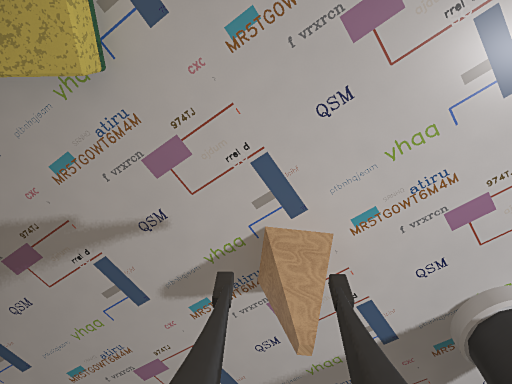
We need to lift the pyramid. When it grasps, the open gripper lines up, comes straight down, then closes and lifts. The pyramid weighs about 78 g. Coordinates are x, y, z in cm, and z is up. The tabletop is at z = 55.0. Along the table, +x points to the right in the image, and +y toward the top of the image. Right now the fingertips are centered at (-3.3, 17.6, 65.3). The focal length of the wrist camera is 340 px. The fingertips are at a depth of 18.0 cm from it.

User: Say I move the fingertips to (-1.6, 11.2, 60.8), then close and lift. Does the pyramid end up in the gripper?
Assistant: Yes.

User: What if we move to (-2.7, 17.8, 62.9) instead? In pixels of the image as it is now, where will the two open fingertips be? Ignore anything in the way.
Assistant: (248, 247) and (333, 249)

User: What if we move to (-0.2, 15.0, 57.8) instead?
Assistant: (284, 240) and (350, 241)
